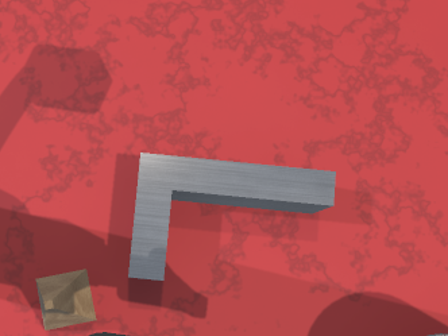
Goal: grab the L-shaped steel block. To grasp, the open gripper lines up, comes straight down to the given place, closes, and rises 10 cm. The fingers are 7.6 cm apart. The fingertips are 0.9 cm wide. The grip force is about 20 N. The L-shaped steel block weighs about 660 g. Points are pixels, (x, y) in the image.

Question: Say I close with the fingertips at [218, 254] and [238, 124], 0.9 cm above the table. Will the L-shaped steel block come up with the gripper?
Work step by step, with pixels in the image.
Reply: Way in: clear.
The fingers overlap it by 2.1 cm from their tips.
Width at the pads: 1.8 cm
Once gripped, the pads press on it head-on.
Weight: about 660 g
Center of mass: [205, 200], 1.7 cm horizontally from the middle of where it's gripped
The pads can hold that.
Answer: Yes
